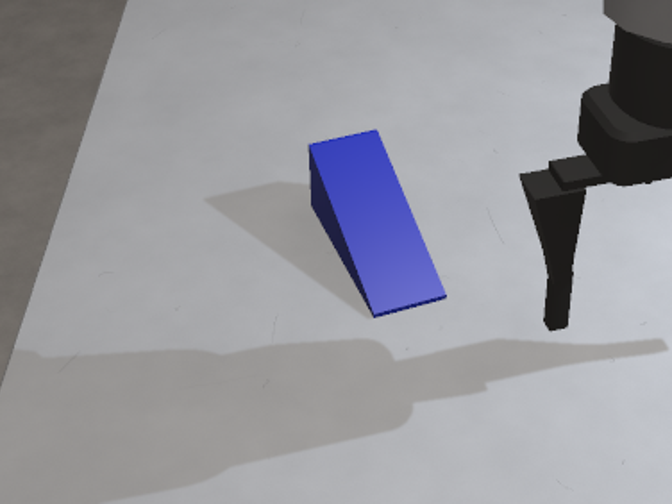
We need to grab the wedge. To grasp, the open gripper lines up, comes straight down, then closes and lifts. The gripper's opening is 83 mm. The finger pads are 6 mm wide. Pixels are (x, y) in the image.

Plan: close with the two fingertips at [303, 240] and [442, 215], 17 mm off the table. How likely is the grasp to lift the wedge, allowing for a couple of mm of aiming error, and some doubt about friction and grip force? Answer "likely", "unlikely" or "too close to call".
likely
